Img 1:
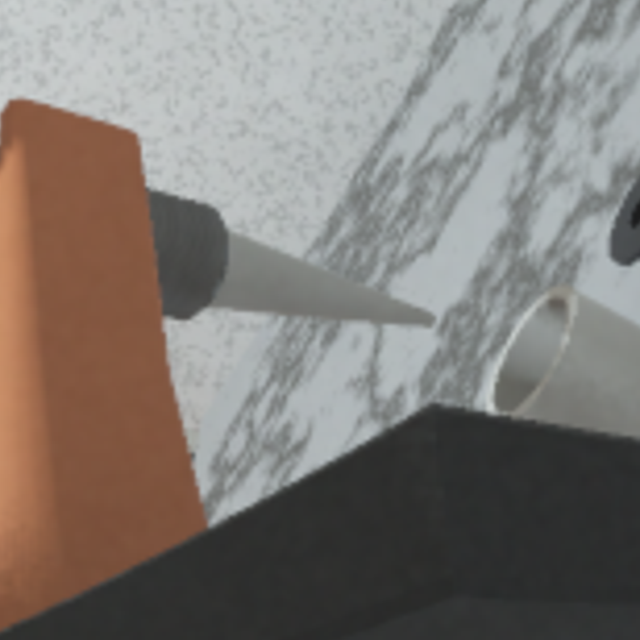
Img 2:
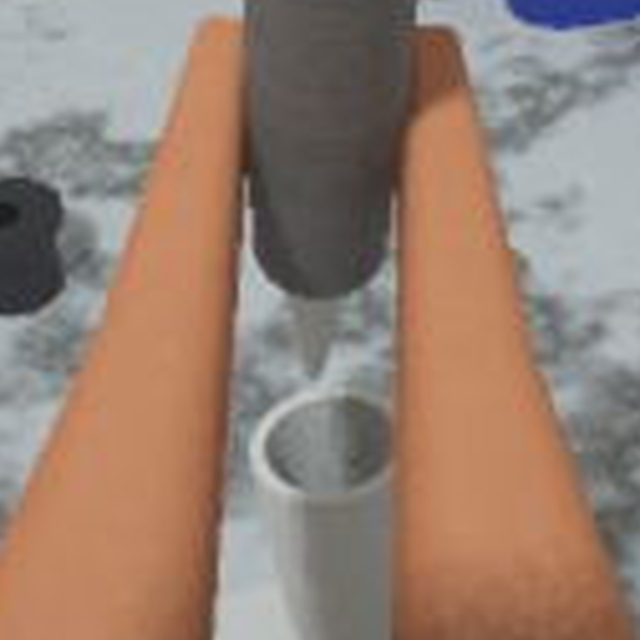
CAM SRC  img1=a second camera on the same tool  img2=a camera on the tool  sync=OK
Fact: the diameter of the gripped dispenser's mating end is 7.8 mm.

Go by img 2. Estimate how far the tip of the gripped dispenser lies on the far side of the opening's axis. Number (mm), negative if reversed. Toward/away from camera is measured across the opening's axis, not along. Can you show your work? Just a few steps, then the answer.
Img 2: tip at x=314, y=373, opening at x=331, y=442
Img 1: tip at x=430, y=320, opening at x=529, y=355
Let g be the gap along the axis, d the offset away from img 2's camera, and s the offset to the right in img 2
s ≈ -0.4 mm
In img 2 it looks 6.9 mm out along the axis: 0.7 g + 0.71 d = 6.9
In img 1 it looks 10.7 mm out along the axis: 0.93 g + 0.28 d - 0.22 s = 10.7
Solving: g = 12.1 mm, d = -2.2 mm
Answer: -2.2
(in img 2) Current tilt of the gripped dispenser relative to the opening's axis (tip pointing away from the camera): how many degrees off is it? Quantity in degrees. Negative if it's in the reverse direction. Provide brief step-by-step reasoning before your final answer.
If it were straight, the gripped dispenser would be seen about 47° from end-on
It's seen about 23° from end-on
Its rear end leans 47 - 23 = 24° towards the camera, so its tip points away from the camera
Answer: 24
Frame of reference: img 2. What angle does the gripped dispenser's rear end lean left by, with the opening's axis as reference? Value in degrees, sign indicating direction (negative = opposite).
-5
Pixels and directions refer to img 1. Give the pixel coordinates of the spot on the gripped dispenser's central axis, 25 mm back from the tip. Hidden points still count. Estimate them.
x=221, y=269
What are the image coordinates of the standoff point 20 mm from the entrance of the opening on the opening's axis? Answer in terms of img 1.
x=368, y=268
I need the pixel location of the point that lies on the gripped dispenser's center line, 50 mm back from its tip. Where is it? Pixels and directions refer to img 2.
x=326, y=84
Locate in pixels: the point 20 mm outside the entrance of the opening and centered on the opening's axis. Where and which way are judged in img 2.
x=304, y=295
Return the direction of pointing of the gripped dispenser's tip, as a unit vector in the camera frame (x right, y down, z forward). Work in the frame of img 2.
[-0.03, 0.64, 0.77]
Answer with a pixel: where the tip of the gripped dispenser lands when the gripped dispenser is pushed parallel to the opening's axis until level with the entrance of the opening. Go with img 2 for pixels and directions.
x=329, y=457
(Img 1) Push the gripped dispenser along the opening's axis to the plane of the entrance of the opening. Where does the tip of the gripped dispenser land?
x=526, y=371
